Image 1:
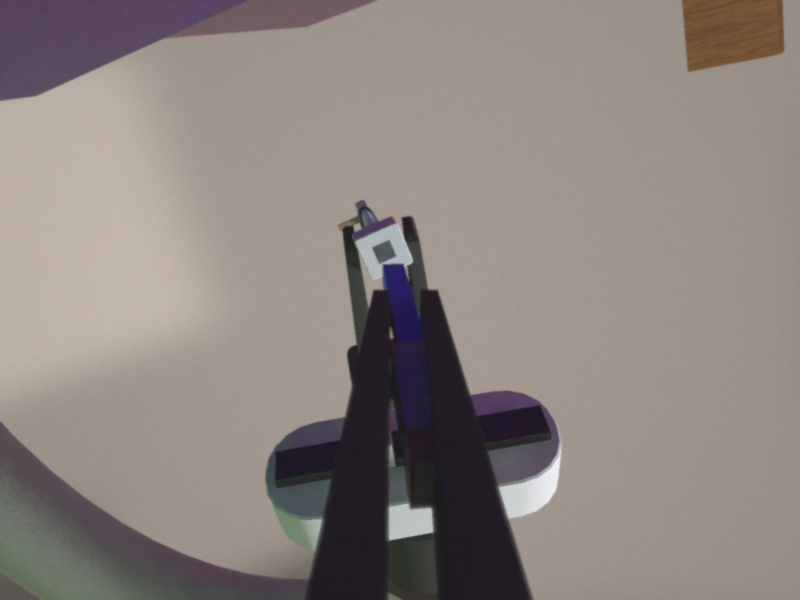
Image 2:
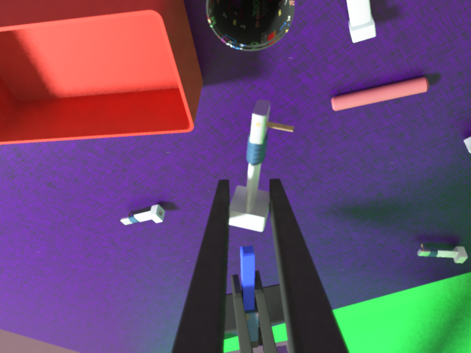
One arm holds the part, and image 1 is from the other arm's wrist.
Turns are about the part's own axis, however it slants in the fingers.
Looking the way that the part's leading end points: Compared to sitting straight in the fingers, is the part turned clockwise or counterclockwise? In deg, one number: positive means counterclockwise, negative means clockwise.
-13.7
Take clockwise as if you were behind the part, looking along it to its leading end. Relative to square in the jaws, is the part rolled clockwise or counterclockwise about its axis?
clockwise
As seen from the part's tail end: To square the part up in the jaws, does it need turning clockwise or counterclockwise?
counterclockwise
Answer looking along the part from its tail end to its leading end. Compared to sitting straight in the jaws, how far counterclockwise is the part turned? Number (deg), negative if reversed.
-13.7
